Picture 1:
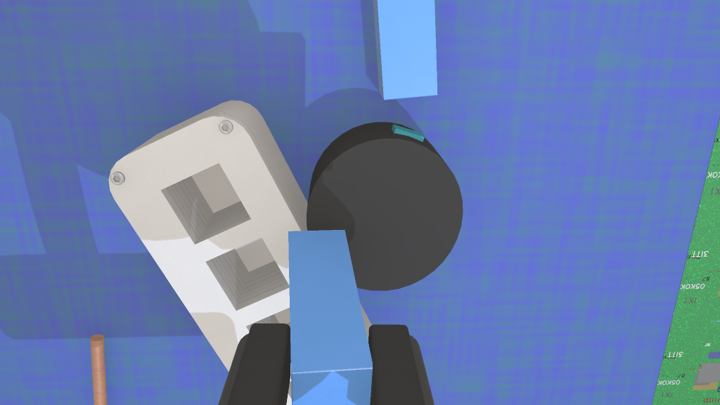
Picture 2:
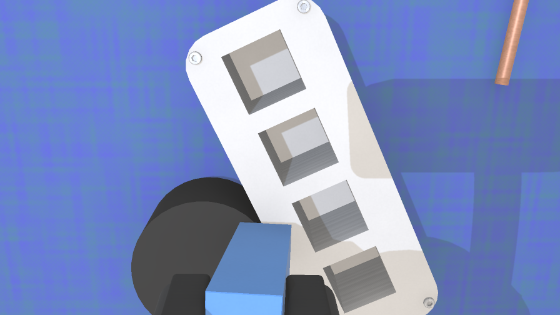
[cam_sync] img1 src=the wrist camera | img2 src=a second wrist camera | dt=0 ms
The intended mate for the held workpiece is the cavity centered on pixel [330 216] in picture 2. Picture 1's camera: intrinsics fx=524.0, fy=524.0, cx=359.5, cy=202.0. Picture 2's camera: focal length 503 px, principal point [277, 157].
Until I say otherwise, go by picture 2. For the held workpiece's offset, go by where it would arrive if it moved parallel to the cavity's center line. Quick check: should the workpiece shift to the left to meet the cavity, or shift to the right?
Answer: It should shift to the right.
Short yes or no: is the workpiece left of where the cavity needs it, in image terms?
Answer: Yes
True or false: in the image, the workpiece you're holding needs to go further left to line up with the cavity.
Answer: False
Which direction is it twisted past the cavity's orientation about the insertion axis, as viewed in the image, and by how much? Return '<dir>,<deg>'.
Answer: clockwise,26
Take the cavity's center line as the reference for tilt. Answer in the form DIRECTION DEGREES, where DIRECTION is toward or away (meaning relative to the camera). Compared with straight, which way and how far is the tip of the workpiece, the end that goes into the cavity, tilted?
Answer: away 9
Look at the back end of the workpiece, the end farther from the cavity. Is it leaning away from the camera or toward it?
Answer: Toward it
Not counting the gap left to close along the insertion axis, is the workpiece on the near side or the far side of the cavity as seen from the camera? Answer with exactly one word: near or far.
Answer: far
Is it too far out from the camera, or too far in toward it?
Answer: Too far out from the camera, 6.6 mm.
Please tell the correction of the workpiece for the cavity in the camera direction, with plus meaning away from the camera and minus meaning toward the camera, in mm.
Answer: -6.6 mm
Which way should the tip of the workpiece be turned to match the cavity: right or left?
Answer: Left
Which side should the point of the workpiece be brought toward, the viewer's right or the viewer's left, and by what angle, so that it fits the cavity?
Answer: The viewer's left, 3°
